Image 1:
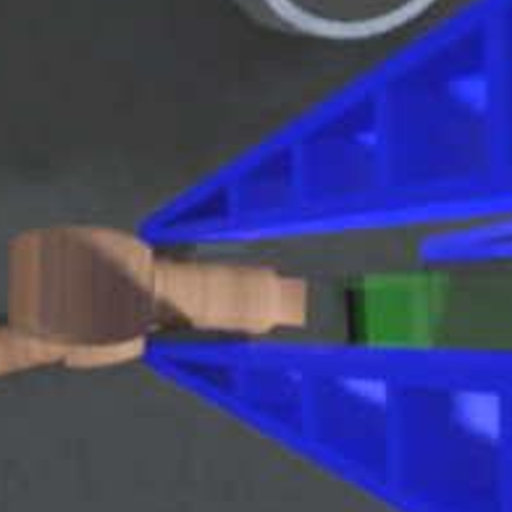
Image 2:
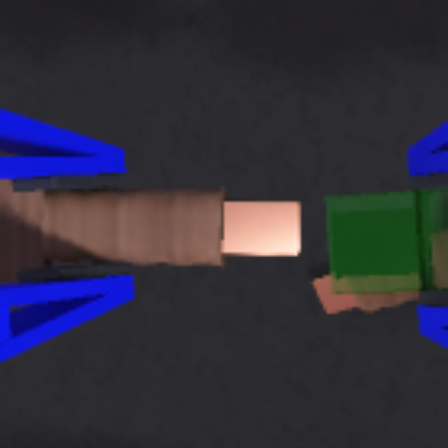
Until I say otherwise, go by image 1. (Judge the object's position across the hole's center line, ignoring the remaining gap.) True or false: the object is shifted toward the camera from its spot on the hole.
False
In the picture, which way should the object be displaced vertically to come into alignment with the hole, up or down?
Down
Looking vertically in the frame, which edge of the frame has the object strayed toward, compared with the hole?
The top edge
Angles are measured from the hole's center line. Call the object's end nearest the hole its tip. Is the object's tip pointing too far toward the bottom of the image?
Yes
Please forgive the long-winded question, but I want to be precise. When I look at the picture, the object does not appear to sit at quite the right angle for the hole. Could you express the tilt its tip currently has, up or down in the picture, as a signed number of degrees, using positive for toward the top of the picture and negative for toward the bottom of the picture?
-4°
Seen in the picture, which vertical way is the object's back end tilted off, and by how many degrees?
Up, 4°
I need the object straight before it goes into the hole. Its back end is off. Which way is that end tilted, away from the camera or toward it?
Toward the camera.
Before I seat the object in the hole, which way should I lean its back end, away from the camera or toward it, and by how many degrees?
Away from the camera, by 13 degrees.
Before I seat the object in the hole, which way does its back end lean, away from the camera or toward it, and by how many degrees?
Toward the camera, by 13 degrees.
